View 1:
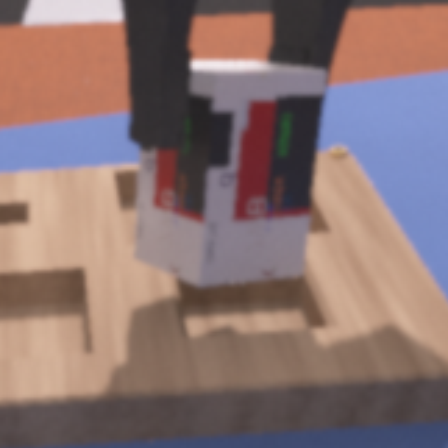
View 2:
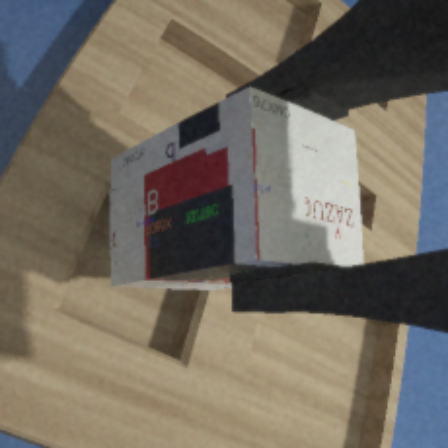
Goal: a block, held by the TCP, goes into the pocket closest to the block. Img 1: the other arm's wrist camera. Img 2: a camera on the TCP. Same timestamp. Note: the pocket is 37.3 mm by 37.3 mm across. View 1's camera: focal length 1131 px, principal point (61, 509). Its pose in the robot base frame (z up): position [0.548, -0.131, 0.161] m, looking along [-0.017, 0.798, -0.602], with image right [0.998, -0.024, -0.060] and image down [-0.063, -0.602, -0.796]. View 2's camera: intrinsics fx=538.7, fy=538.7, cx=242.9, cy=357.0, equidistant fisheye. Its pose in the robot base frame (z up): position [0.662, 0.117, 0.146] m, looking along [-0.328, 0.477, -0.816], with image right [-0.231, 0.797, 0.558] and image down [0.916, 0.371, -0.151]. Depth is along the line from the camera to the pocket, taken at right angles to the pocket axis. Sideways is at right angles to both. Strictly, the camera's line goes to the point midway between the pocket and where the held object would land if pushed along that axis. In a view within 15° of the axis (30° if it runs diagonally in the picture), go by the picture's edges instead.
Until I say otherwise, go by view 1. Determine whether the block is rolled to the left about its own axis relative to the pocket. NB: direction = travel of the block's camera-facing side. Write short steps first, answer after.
Across its leading end, its midline runs from (165, 272) to (266, 262)
Matched to the pocket, that would run from (156, 265) to (277, 268)
So it's rolled about 26° to the right
Answer: No
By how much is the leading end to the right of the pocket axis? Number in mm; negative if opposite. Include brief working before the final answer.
Leading end at (216, 266), pocket at (248, 296)
Gap along the axis ≈ 10.9 mm
Pushed straight in, it lands at (215, 303)
Its miss has a component of 32.6 px to the left
Scale that way ≈ 3.62 px/mm
Offset = 32.6 / 3.62 = 9.0 mm
Answer: -9.0
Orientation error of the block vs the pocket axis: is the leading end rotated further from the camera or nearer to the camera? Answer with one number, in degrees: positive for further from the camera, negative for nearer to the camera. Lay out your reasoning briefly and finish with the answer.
If it were straight, the block would be seen about 65° from end-on
It's seen about 77° from end-on
Its tail end leans 77 - 65 = 12° further from the camera, so its leading end points nearer to the camera
Answer: -12
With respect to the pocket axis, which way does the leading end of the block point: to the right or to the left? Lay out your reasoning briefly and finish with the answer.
Leading end at (216, 266)
50 mm back along its center line: (233, 71)
If it were straight, that would be at (221, 79)
The difference has a component of 11.3 px to the right
At about 4.04 px/mm, that's 11.3 / 4.04 = 2.8 mm
Its tail end leans asin(2.8 / 50) = 3° that way, so its leading end points to the left
Answer: Left
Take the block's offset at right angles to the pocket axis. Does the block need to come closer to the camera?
No.
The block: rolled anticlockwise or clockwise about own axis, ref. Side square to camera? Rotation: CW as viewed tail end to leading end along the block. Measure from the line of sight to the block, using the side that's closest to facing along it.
Anticlockwise
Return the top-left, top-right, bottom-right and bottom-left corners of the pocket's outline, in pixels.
(175, 272), (302, 263), (329, 323), (189, 332)
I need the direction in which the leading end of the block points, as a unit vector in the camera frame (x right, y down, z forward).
[-0.02, 0.90, 0.43]
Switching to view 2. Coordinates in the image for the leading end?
(164, 227)
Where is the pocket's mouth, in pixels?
(144, 273)
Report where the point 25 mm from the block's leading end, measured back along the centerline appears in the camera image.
(225, 208)
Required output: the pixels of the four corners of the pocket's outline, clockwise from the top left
(109, 189), (216, 247), (183, 359), (61, 305)
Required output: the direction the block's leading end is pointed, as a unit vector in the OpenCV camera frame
[-0.69, -0.01, 0.73]
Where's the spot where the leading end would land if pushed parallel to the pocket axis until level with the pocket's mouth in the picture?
(147, 240)
